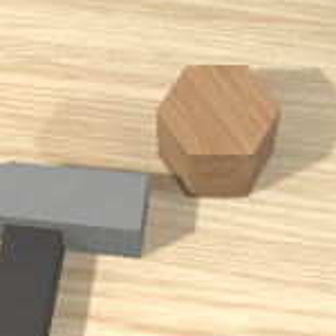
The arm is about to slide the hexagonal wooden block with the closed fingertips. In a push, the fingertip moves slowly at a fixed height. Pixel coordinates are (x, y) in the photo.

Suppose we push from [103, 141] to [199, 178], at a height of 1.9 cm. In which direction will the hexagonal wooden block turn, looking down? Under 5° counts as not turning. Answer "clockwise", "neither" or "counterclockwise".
counterclockwise
